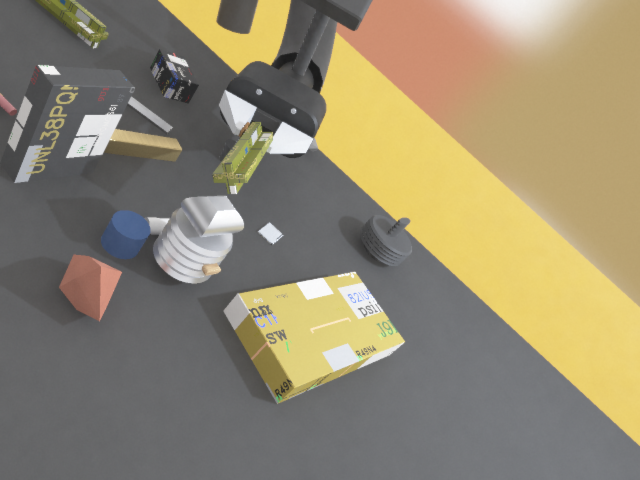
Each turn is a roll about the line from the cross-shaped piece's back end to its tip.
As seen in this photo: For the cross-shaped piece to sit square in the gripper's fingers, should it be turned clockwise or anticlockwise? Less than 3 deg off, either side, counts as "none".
Clockwise

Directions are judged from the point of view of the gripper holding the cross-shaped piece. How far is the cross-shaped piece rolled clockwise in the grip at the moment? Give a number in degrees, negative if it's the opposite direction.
31

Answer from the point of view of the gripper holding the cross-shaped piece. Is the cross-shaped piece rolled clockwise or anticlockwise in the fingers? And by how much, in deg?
31 deg clockwise
